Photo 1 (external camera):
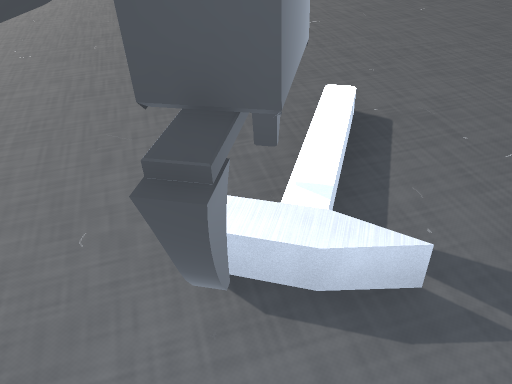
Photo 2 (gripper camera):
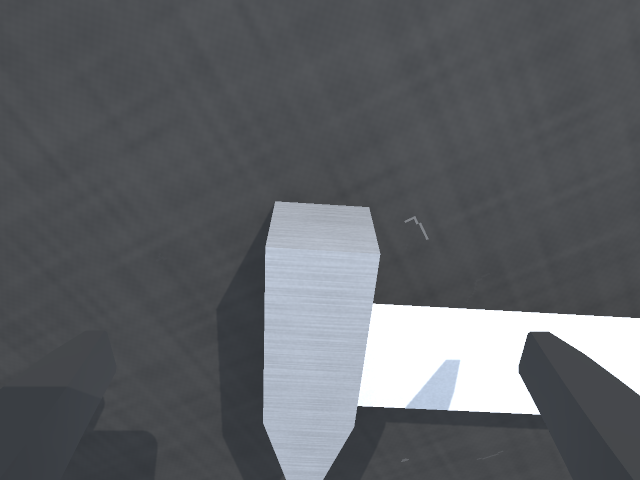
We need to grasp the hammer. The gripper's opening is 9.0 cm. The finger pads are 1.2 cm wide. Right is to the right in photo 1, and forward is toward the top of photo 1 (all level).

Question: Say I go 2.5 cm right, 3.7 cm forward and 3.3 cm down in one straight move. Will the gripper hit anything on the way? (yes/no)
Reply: yes
